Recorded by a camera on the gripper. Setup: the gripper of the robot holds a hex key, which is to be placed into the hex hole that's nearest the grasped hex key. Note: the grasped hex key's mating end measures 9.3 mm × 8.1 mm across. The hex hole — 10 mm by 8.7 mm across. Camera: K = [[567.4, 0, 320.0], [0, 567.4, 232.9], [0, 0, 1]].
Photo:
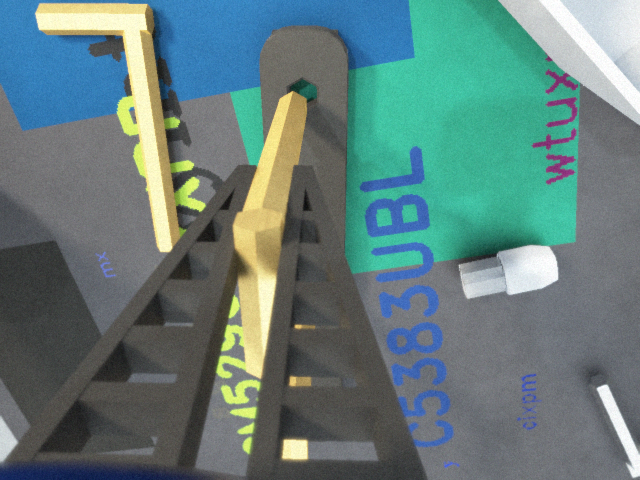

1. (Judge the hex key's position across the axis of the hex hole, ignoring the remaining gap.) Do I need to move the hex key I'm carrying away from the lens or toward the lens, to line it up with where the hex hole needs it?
I need to move it toward the lens.
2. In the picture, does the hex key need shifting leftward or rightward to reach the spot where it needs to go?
It needs shifting rightward.
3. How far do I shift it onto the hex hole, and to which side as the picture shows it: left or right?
2.1 mm to the right
